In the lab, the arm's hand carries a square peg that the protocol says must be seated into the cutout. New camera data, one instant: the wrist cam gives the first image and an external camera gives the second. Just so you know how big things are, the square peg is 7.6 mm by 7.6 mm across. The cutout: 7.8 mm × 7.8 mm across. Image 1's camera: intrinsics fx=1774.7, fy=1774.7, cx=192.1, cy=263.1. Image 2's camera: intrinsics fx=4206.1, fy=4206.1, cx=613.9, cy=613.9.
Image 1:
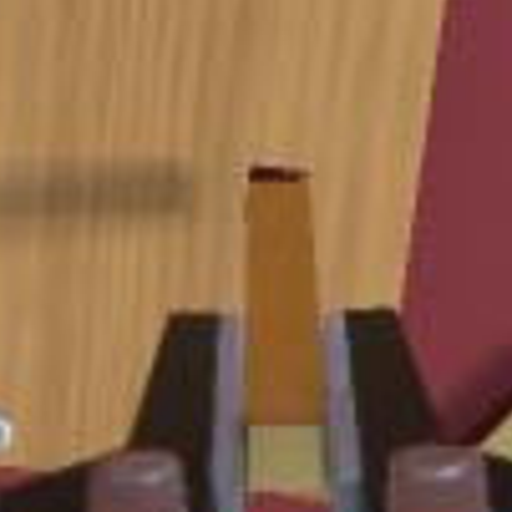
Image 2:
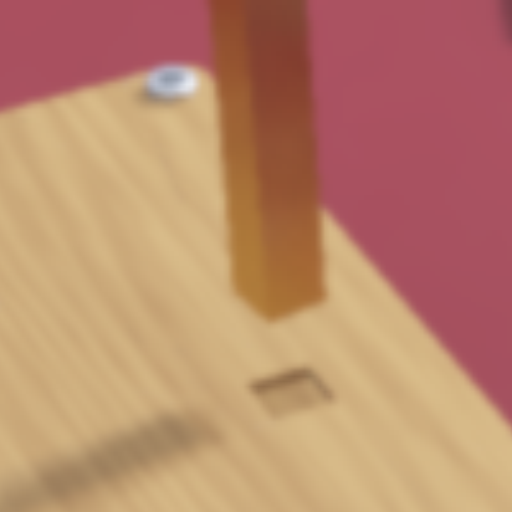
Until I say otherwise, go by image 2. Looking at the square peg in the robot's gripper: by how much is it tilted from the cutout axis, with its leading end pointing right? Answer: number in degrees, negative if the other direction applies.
0

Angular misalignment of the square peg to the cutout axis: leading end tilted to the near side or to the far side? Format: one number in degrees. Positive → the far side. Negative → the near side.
0

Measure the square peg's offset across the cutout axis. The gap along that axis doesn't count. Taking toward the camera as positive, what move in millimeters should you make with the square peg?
1.6 mm

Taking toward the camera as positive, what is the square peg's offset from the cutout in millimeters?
-1.6 mm
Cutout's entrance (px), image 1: (276, 196)
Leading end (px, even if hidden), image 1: (279, 209)
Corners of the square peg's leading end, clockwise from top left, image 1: (253, 185), (304, 184), (305, 232), (254, 234)
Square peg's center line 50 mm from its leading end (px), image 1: (283, 360)
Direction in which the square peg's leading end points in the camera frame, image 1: [0.04, -0.33, 0.94]
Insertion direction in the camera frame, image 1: [0.04, -0.32, 0.95]
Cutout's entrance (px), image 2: (291, 392)
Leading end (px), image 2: (279, 300)
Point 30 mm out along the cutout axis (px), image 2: (273, 164)
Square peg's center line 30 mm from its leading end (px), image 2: (262, 66)
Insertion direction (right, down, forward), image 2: [0.02, 0.78, 0.63]
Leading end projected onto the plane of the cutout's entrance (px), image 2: (286, 384)
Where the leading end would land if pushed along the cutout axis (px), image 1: (278, 184)
